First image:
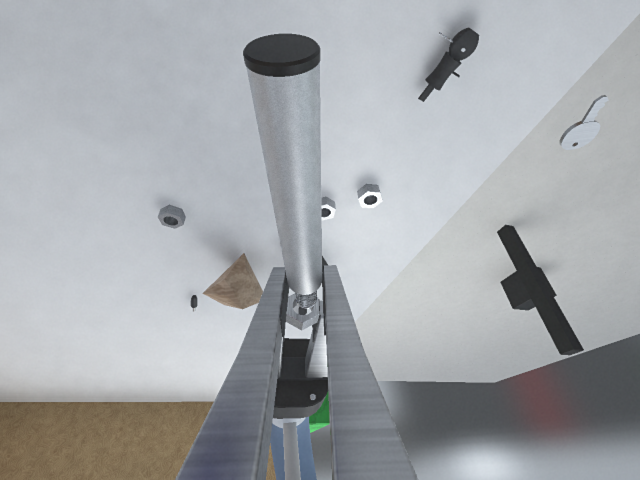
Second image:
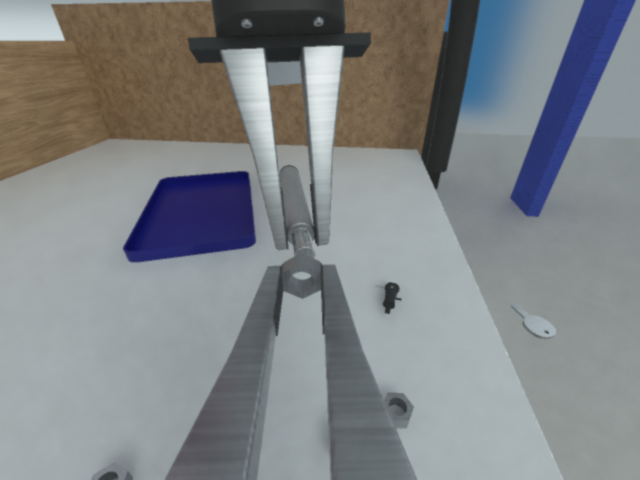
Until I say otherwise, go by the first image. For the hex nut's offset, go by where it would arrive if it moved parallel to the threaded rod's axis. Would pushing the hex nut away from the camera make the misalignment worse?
Yes
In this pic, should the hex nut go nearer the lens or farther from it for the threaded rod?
Nearer
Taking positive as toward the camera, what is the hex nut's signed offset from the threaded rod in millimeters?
-2 mm
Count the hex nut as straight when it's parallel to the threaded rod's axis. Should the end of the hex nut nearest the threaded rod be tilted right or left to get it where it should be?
left
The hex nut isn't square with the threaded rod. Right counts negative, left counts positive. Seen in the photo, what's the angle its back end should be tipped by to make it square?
-8°
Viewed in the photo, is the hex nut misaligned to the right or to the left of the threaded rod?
Left
